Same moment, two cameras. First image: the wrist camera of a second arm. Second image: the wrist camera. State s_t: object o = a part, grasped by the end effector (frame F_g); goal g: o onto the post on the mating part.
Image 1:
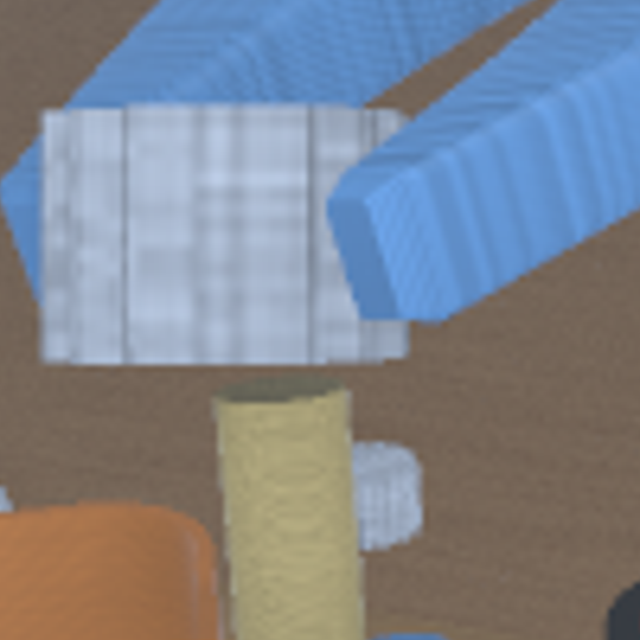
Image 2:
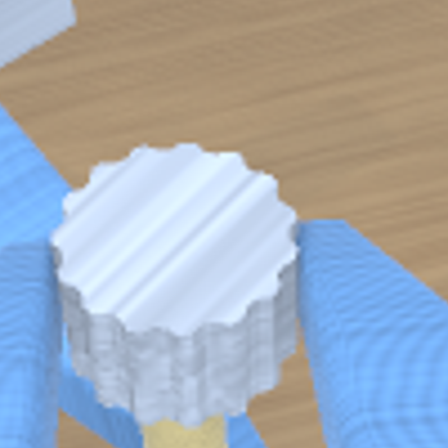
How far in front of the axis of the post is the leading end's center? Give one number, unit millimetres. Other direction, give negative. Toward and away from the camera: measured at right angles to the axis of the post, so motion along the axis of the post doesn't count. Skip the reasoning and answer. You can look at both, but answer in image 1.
2.4

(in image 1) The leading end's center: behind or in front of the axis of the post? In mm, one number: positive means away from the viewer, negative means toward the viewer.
-2.4

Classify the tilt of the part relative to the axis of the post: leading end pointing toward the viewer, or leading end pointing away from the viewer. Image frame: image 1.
Toward

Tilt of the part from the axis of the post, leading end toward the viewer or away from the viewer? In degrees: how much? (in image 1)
Toward, 8°

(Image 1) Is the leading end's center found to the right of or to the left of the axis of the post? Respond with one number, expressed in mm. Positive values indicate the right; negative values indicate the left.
-3.0

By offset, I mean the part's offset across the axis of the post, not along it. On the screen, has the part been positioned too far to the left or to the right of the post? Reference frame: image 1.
It has been positioned too far to the left.
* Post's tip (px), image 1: (280, 389)
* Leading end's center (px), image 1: (224, 357)
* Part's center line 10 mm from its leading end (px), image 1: (224, 179)
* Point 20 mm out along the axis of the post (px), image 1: (251, 41)
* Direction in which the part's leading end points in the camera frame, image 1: [0.00, 0.99, 0.11]
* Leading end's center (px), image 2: (181, 330)
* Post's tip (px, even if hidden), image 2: (178, 381)
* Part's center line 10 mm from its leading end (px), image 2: (176, 262)
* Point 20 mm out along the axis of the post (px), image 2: (158, 214)
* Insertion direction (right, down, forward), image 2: [0.05, 0.77, 0.64]
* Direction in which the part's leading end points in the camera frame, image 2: [0.01, 0.66, 0.75]
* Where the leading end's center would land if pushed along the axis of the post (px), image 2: (184, 350)
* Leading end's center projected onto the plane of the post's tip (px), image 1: (228, 402)

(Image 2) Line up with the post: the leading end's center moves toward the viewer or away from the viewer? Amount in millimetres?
Toward, 3.7 mm

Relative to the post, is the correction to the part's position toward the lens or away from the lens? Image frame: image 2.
Toward the lens
